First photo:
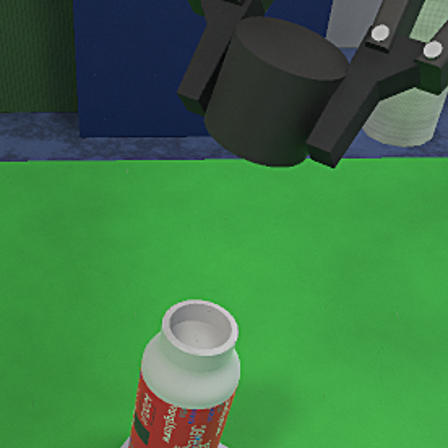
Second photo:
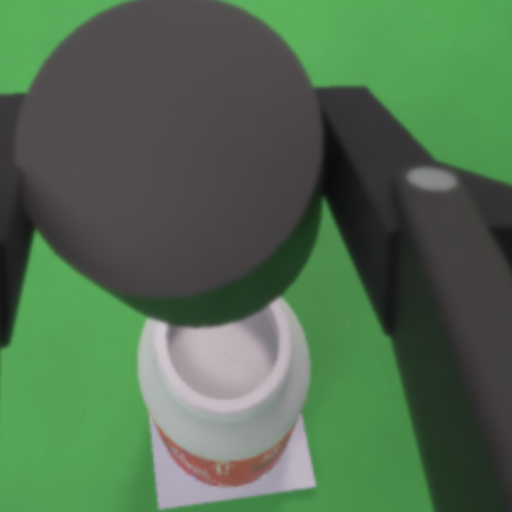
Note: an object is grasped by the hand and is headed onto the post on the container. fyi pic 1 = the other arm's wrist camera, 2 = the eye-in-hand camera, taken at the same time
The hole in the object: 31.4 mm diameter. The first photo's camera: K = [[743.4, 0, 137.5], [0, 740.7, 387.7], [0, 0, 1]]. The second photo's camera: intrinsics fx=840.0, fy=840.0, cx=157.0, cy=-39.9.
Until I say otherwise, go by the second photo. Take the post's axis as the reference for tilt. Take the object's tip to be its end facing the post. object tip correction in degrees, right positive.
-6

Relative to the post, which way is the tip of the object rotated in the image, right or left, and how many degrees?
Right, 6 degrees
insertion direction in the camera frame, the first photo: [-0.10, 0.62, 0.78]
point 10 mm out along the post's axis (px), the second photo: (222, 325)
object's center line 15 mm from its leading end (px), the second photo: (181, 165)
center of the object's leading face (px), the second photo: (197, 194)

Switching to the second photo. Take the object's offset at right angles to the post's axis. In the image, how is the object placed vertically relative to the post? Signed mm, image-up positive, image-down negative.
-1 mm

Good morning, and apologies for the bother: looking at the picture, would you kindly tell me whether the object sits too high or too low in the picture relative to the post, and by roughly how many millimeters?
Too low, by 1 mm
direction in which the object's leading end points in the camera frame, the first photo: [-0.25, 0.63, 0.74]
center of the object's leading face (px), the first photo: (256, 134)
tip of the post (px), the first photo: (200, 325)
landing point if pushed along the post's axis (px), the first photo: (208, 328)
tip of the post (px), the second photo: (222, 336)

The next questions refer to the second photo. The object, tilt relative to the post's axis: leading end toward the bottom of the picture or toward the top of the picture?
up
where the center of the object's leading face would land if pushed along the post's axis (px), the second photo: (209, 341)
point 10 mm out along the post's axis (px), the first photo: (204, 308)

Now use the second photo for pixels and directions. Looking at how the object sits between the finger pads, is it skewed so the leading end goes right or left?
right
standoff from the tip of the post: 88 mm

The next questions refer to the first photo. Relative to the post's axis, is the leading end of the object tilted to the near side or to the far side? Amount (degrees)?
4° to the near side
